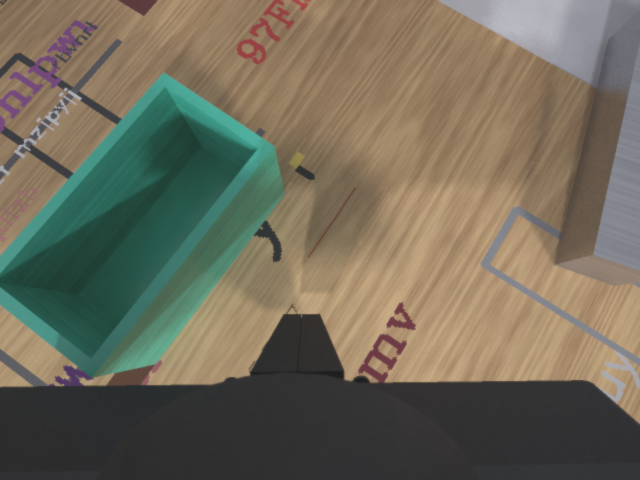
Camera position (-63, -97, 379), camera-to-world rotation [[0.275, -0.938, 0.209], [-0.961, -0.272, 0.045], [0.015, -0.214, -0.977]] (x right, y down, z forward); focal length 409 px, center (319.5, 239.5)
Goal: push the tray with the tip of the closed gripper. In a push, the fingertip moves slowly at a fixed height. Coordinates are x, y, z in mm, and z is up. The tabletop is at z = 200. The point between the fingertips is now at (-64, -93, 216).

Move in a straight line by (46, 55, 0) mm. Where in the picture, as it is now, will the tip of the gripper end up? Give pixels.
(208, 184)

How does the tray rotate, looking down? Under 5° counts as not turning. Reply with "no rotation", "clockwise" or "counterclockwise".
counterclockwise
